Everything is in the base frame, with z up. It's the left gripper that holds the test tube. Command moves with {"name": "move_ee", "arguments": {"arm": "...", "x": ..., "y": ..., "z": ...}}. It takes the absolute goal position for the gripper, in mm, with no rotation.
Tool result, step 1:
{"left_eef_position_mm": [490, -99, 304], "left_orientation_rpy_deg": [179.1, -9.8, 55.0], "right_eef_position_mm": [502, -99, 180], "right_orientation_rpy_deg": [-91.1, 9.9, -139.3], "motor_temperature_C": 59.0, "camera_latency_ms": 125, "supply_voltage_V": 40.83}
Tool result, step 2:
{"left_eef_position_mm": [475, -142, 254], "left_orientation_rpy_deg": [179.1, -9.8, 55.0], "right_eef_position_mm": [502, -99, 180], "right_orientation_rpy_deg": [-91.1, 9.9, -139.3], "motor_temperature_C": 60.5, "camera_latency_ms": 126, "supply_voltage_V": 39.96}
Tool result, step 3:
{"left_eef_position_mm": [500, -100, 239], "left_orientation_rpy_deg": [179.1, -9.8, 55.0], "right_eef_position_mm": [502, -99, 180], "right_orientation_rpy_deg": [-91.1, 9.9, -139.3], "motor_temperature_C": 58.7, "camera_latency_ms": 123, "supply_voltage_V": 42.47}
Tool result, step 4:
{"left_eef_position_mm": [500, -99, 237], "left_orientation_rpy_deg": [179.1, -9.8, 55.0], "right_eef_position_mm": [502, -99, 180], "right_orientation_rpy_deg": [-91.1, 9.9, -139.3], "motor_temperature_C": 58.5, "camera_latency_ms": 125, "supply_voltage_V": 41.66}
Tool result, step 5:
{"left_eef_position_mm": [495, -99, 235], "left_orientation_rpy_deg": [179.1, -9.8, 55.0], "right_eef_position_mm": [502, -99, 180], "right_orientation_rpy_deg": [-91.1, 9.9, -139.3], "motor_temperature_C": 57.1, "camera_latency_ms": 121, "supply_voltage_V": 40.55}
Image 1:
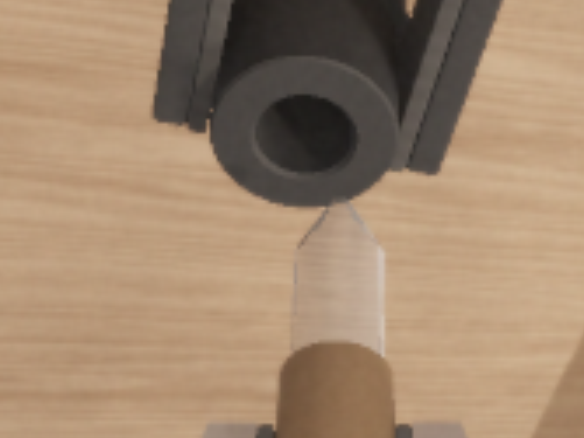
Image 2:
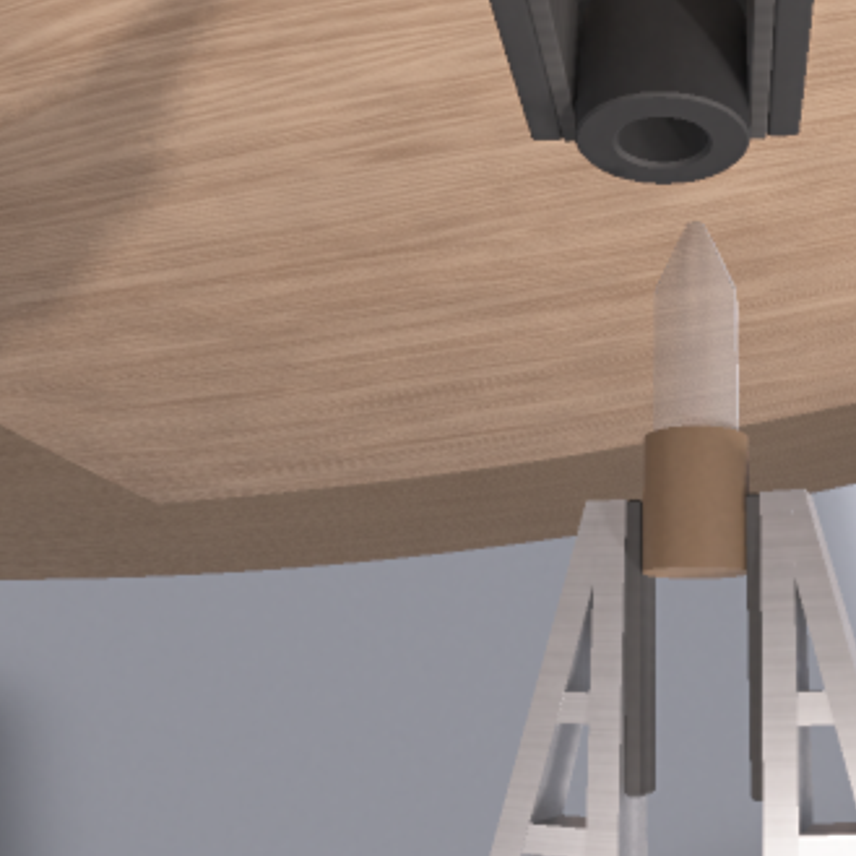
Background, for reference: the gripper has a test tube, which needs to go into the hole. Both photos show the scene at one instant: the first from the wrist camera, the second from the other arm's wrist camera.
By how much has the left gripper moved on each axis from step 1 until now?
[5, 0, -69]
